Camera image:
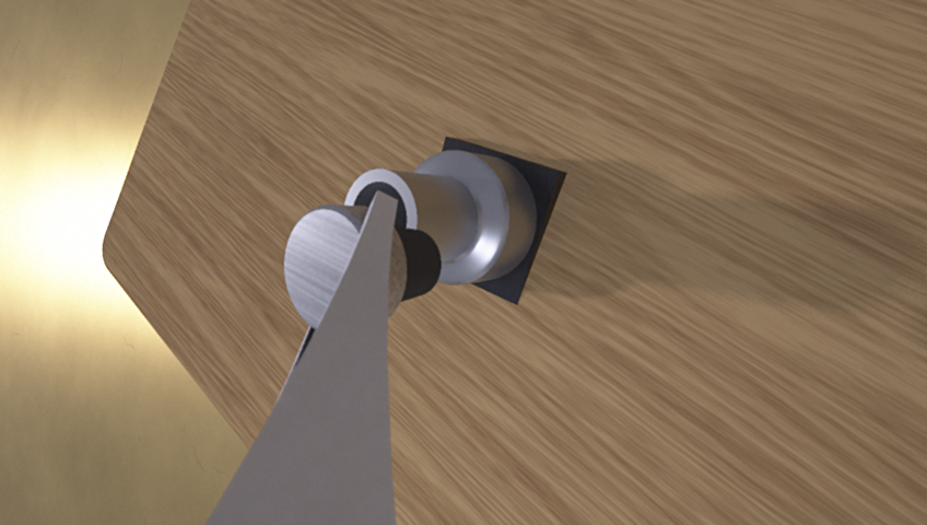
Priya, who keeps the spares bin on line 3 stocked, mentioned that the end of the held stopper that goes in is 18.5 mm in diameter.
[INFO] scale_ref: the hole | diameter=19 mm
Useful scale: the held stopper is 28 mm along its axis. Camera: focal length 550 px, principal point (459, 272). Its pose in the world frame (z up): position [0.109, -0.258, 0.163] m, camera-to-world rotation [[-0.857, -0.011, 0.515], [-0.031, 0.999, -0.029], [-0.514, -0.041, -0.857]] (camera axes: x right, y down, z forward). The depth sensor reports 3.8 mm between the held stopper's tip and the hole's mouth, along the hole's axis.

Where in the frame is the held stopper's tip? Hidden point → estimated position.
(414, 262)

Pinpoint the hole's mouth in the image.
(378, 218)

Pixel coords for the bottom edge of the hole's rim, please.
(380, 255)

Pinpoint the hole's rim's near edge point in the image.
(407, 216)

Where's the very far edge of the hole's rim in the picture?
(351, 220)

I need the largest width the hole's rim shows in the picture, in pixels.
74

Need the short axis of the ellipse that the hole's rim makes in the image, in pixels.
55

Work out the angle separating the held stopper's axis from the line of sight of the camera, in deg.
38

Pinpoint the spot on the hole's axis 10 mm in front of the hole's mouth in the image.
(350, 218)

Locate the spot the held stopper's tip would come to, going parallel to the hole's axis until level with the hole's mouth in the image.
(423, 261)

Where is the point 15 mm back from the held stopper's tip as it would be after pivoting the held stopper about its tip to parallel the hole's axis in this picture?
(371, 267)

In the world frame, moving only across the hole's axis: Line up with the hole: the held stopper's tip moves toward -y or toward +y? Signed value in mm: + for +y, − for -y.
-11.0

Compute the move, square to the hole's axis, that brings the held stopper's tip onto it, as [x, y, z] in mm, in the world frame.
[14.2, -11.0, 0.7]

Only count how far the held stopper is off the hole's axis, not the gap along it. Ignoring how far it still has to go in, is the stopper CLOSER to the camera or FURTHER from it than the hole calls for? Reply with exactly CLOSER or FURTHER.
CLOSER

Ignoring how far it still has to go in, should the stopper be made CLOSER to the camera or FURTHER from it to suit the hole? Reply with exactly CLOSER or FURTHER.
FURTHER

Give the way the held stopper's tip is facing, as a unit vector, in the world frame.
[-0.05, -0.11, -0.99]

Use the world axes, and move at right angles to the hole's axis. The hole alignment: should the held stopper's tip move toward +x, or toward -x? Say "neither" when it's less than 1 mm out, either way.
+x

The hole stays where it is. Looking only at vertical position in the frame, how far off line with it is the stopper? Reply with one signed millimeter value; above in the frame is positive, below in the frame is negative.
-11.3 mm

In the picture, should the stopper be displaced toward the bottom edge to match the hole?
No

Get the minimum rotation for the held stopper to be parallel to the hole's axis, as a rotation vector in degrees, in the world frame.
[-1, 0, 0]
